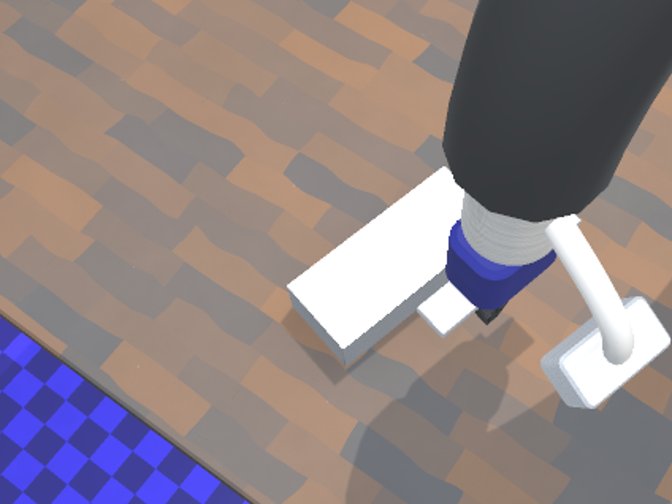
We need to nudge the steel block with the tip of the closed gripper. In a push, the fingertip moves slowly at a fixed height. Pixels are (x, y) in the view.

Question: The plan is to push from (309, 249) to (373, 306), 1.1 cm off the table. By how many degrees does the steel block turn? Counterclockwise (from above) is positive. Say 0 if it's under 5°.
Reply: 30
